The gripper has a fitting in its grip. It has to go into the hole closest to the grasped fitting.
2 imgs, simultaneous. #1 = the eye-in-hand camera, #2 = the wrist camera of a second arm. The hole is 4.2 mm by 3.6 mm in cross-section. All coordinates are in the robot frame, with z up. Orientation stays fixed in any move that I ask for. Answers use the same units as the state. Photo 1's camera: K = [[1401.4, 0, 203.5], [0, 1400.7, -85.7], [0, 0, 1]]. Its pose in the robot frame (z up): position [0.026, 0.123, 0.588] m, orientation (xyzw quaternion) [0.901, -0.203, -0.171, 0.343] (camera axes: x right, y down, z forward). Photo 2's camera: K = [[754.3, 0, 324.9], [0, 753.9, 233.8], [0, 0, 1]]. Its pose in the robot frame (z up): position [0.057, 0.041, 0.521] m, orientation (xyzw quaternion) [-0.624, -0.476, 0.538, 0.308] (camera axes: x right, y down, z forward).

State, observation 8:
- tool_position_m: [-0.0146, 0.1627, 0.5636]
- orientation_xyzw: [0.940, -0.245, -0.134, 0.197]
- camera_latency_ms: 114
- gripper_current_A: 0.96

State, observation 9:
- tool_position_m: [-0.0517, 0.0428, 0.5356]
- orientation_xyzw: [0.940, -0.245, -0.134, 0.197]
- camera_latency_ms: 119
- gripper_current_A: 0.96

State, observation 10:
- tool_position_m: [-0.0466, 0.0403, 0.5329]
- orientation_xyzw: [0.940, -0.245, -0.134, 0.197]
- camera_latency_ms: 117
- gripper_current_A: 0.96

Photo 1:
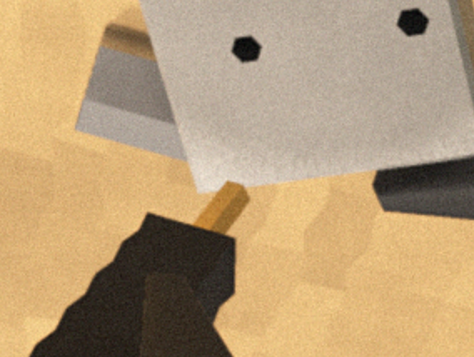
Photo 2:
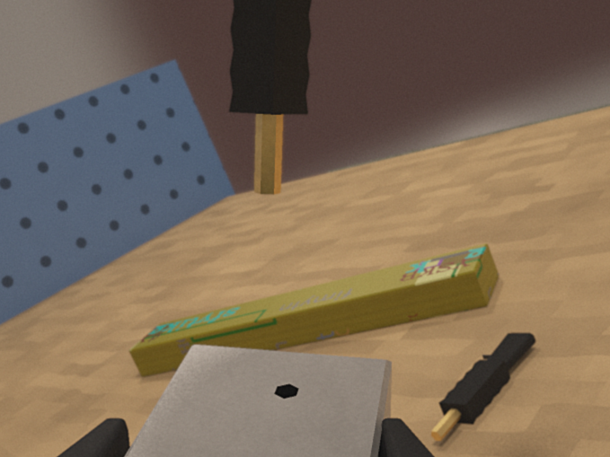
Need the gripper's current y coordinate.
0.0403 m
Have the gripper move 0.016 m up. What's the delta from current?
[0.0000, 0.0000, 0.0160]
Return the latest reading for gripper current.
0.96 A
